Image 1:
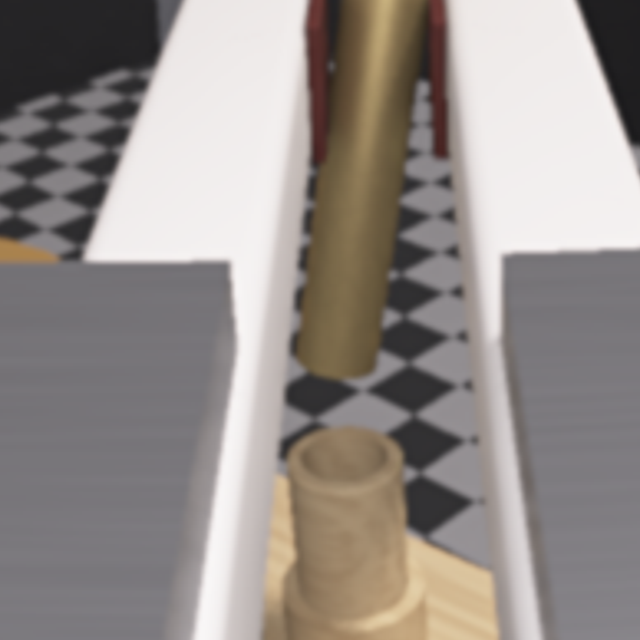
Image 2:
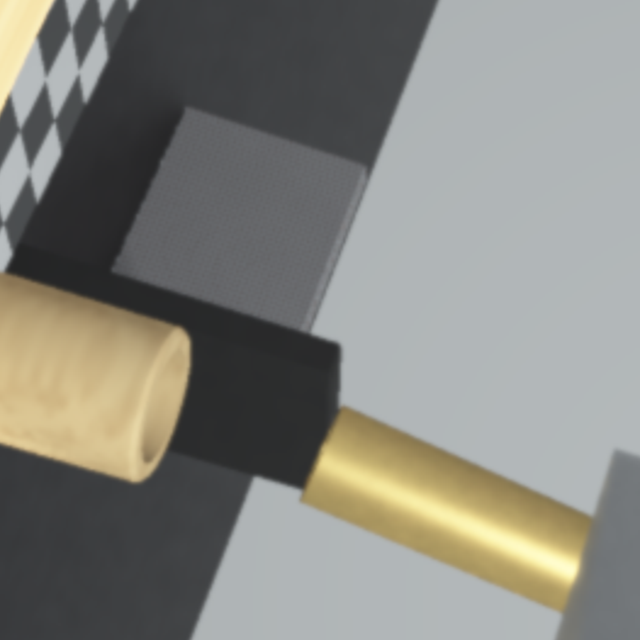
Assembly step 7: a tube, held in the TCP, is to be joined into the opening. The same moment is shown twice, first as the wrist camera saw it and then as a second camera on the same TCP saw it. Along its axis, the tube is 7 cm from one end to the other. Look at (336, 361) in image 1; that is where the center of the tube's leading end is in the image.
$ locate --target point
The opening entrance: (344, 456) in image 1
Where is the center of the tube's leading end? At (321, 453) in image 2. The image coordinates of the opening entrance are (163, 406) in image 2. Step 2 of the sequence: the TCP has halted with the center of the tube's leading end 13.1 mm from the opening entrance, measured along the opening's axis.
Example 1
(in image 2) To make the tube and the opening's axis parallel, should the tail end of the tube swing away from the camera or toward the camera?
toward
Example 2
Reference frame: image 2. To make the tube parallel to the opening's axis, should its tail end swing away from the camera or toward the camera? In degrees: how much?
toward, 9.2°
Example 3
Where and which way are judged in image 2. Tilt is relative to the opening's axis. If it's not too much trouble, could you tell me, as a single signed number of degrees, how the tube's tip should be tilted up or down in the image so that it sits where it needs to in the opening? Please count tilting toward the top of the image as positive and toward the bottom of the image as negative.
-7.1°
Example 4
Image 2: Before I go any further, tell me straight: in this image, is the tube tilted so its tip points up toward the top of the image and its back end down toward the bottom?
Yes
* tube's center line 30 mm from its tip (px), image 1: (372, 98)
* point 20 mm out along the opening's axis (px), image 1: (334, 305)
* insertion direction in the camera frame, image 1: [0.00, 0.94, 0.34]
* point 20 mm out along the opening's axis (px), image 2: (402, 478)
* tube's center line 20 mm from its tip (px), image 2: (540, 548)
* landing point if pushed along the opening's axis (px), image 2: (163, 405)
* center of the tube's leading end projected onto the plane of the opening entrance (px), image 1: (342, 458)
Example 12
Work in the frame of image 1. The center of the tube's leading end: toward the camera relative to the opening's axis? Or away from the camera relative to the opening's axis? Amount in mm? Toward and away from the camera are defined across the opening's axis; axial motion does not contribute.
0 mm
